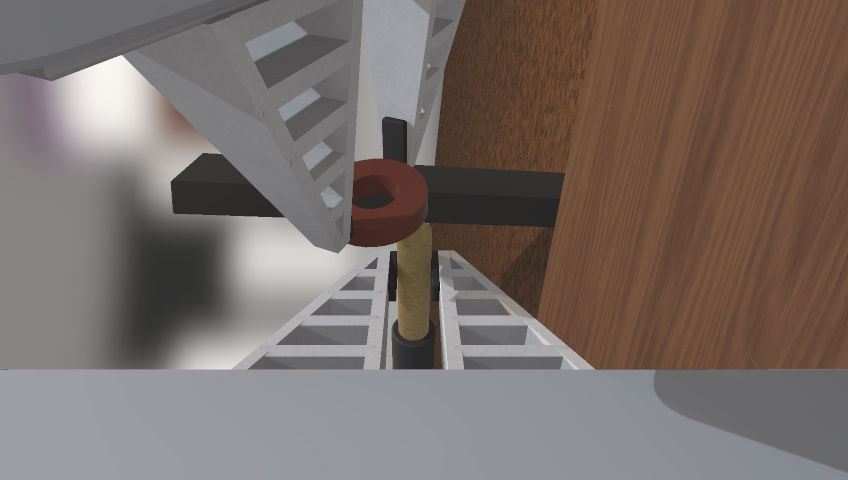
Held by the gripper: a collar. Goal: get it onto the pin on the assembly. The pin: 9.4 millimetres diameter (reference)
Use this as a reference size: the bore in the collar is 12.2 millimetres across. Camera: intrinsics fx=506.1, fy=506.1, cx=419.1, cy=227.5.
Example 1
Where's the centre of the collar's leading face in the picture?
(375, 209)
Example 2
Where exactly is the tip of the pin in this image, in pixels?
(414, 230)
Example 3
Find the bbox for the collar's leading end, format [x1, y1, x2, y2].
[322, 176, 427, 248]
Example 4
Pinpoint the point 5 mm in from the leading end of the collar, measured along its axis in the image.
(372, 193)
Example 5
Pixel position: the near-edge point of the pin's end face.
(415, 242)
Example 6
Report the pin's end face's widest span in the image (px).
36
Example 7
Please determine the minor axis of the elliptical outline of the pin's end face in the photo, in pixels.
22
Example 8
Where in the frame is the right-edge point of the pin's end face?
(432, 230)
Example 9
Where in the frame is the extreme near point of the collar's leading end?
(374, 248)
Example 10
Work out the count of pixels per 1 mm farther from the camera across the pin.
2.4
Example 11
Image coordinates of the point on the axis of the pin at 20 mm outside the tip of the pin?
(414, 164)
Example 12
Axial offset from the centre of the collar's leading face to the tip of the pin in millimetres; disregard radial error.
11 mm
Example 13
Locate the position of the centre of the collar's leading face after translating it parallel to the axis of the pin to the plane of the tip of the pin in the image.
(376, 244)
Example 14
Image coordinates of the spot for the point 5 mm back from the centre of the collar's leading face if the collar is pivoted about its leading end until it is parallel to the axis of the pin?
(374, 192)
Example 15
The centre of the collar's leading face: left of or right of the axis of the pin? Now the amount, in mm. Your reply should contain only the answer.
10 mm left
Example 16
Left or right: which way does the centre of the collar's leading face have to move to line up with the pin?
right
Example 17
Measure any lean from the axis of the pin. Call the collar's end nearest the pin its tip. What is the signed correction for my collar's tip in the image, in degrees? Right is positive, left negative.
-3°
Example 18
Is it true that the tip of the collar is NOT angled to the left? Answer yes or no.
yes
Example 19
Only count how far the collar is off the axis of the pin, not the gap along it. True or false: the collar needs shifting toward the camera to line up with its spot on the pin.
False
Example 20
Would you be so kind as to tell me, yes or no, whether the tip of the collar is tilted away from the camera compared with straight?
Yes
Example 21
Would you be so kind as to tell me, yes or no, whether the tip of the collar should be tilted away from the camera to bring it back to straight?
No
